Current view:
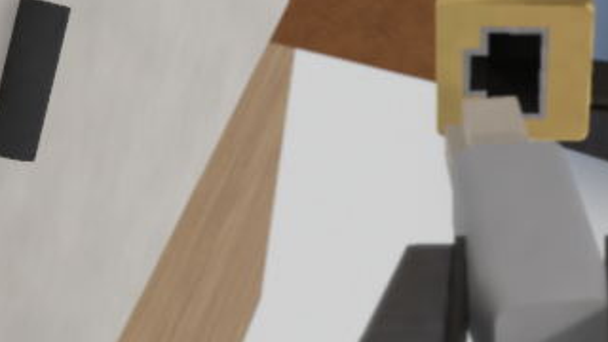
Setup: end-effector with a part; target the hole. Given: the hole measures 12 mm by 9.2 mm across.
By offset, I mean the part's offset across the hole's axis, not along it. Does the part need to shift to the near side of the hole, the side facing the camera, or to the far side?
near

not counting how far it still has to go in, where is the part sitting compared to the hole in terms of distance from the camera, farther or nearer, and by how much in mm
farther, 2 mm

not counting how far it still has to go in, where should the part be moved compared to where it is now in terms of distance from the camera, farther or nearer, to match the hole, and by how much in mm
nearer, 2 mm

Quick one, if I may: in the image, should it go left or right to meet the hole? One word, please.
right

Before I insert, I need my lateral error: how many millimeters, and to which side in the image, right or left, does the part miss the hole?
3 mm, left

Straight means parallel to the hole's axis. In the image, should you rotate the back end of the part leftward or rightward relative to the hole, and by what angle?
Leftward, 9°

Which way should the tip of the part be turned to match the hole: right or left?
Right

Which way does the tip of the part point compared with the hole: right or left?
Left
